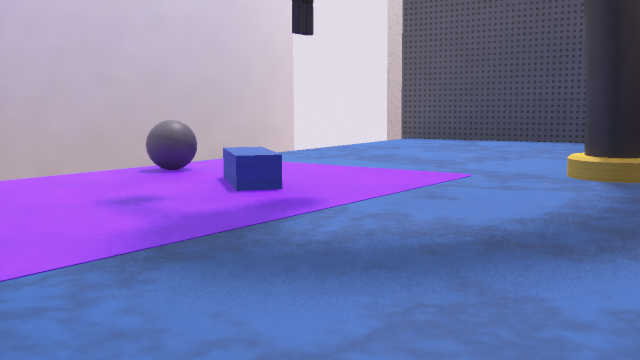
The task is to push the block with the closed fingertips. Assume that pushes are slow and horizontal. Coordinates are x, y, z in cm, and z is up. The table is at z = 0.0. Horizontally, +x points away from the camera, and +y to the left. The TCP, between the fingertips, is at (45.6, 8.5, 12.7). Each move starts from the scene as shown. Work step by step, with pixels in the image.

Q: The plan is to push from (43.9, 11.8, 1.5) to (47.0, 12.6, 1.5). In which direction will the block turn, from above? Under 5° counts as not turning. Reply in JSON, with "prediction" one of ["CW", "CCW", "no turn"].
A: Center of mass: (250, 166)
Path: (262, 174) to (256, 170)
The line of the push goes through the center of mass.
That leaves almost no lever to turn it.
Answer: {"prediction": "no turn"}

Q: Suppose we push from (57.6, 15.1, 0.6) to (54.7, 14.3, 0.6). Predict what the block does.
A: Center of mass: (250, 166)
Path: (242, 168) to (246, 171)
Looking along the push, its line passes 0.2 cm left of the center of mass.
That leaves almost no lever to turn it.
Answer: It slides along with almost no turn.

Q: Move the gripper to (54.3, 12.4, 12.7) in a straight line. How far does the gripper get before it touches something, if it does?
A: Path of the gripper's tip: (303, 34) to (263, 44)
Height above the table: 12.7 cm to 12.7 cm
Nothing is in the way.
Answer: All the way

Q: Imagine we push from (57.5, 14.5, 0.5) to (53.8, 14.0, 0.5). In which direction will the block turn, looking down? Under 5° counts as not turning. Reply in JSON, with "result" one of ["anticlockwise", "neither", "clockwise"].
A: Center of mass: (250, 166)
Path: (248, 169) to (249, 173)
The line of the push goes through the center of mass.
That leaves almost no lever to turn it.
Answer: {"result": "neither"}

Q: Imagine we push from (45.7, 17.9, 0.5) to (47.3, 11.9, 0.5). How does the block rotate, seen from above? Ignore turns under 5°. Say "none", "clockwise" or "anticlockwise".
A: Center of mass: (250, 166)
Path: (190, 184) to (264, 181)
Looking along the push, its line passes 3.7 cm right of the center of mass.
Pushing on the right turns it counterclockwise.
Answer: anticlockwise
